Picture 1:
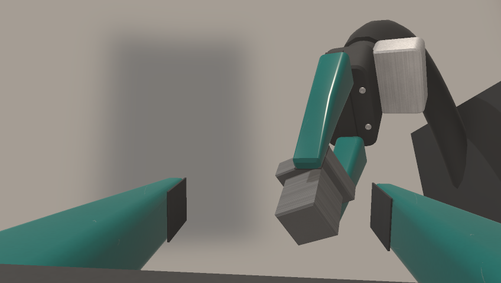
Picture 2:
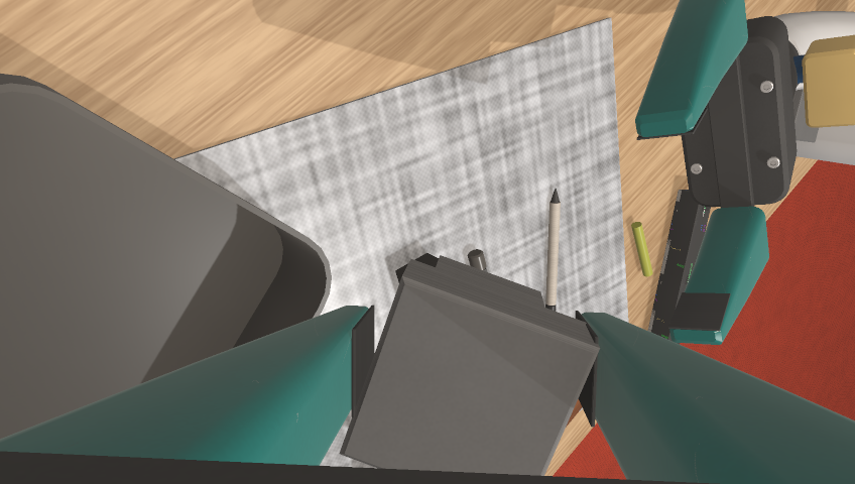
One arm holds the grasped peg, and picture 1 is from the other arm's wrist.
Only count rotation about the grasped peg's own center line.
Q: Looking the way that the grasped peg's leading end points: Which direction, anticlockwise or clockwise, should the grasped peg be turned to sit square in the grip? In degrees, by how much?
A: 19 degrees anticlockwise
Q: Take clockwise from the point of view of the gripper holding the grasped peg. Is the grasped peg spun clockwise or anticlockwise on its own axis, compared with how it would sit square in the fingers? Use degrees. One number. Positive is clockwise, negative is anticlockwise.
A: 19
